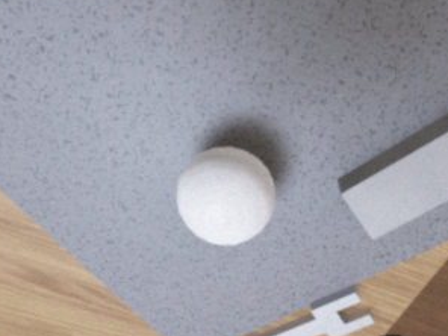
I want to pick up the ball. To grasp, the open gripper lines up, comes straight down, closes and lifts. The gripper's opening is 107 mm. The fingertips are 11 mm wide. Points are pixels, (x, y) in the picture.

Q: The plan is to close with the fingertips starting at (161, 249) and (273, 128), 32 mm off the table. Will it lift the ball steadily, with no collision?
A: Yes.
